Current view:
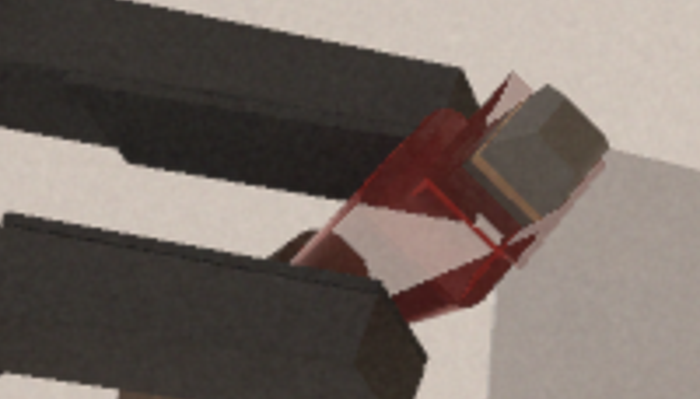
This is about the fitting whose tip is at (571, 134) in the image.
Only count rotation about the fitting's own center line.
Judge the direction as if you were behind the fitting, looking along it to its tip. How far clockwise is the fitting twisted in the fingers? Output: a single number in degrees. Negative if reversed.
-19
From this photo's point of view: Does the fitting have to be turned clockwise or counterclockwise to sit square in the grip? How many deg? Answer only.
Counterclockwise, 19°
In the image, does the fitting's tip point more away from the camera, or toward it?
Toward
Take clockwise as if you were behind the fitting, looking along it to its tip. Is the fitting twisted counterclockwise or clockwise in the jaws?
Counterclockwise
